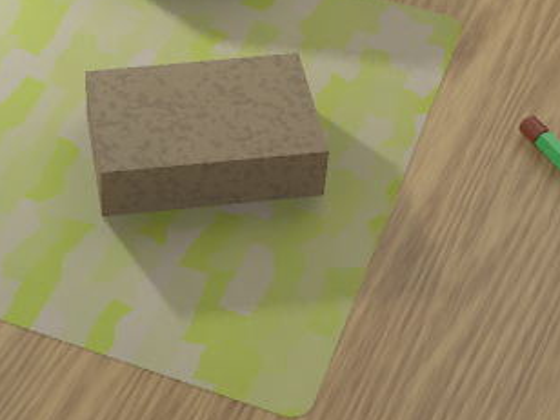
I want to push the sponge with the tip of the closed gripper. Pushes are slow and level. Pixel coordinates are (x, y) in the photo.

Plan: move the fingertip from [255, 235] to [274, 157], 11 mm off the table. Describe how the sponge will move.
It slides, and turns counterclockwise by about 20° (seen from above).
